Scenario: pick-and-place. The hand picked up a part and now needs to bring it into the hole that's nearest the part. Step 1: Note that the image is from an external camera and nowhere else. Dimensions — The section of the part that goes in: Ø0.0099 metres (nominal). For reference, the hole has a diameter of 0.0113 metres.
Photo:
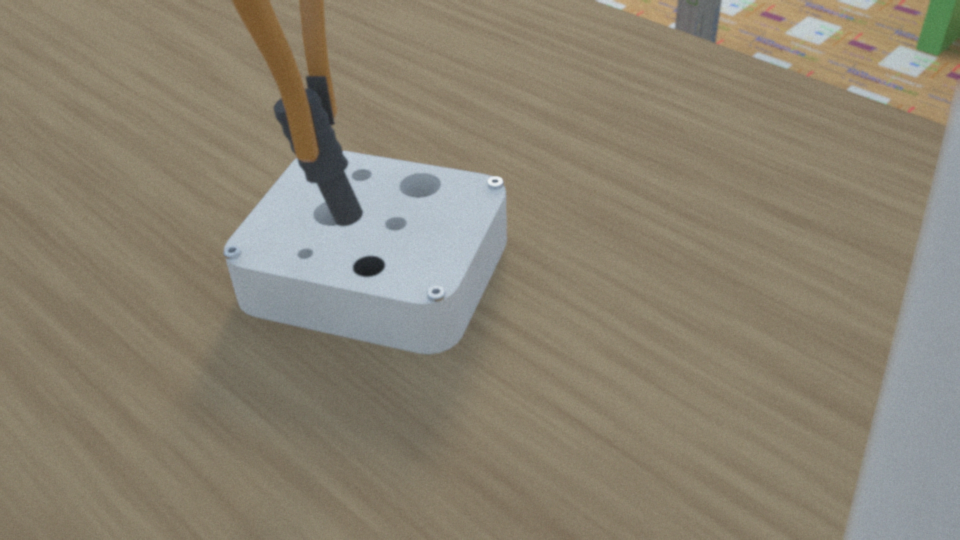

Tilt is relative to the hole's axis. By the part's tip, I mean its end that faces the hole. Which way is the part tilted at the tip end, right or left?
Right
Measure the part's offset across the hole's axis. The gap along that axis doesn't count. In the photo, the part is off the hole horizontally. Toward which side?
The left side
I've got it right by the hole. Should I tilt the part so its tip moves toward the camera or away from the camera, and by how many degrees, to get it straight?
Tip away from the camera, 7°
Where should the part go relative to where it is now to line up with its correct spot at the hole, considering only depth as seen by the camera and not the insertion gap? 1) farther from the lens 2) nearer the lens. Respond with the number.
2
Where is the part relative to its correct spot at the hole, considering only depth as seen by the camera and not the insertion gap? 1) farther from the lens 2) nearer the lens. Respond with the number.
1
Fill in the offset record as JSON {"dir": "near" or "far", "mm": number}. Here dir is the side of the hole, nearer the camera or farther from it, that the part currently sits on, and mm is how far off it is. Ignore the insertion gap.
{"dir": "far", "mm": 4.7}
